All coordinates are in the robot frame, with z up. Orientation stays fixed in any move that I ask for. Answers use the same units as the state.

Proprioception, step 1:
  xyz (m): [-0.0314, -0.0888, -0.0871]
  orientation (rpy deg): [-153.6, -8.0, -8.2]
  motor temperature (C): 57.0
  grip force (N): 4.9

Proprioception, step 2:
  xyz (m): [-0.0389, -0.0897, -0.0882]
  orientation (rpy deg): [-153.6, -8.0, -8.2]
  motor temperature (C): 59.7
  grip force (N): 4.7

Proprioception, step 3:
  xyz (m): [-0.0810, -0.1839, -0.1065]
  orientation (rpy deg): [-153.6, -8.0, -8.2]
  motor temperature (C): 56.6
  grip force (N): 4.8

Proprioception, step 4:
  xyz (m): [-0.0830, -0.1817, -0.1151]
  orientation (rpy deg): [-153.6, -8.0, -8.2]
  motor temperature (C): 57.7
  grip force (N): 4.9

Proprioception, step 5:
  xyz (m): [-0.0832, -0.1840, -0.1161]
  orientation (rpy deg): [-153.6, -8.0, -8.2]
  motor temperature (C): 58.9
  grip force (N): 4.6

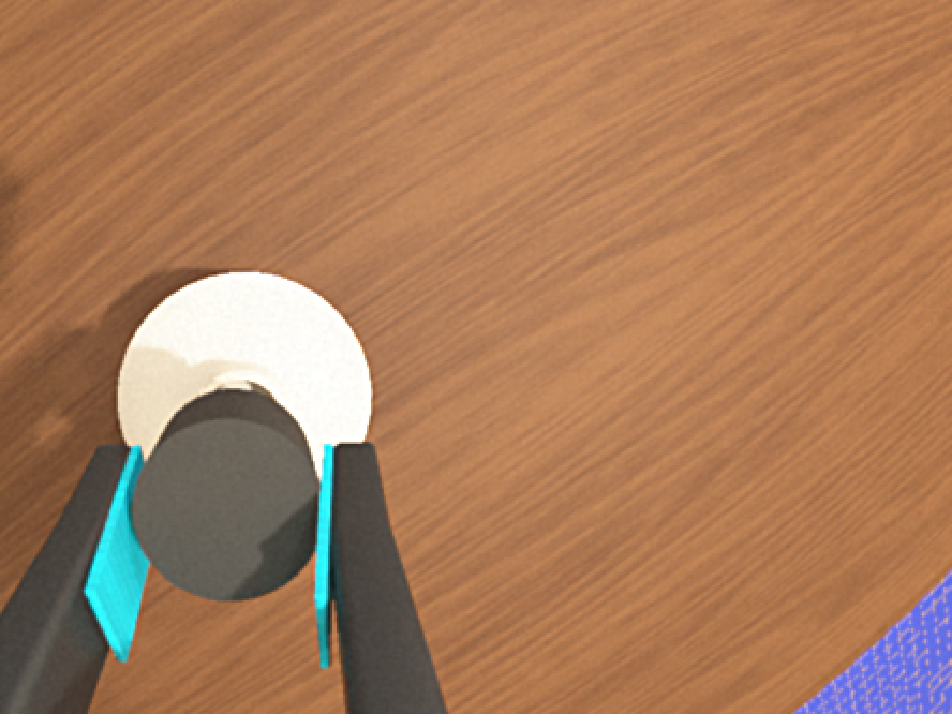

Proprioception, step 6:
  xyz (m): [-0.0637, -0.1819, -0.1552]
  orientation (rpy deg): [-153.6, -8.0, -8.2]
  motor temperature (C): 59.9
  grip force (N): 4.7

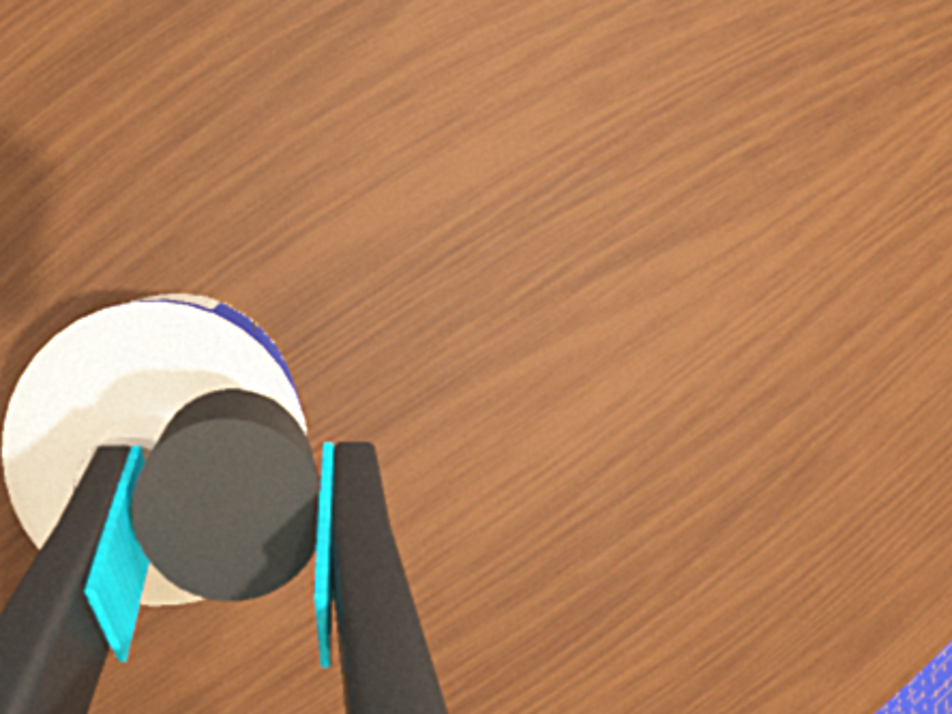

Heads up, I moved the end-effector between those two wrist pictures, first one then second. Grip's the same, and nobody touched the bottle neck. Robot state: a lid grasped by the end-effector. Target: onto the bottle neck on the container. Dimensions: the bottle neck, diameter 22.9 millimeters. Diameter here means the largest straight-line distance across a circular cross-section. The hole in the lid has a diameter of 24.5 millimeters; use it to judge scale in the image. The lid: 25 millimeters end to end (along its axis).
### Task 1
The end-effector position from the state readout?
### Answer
[-0.0637, -0.1819, -0.1552]
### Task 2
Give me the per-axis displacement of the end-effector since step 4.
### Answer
[0.0193, -0.0002, -0.0401]
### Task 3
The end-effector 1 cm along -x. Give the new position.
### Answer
[-0.0737, -0.1819, -0.1552]
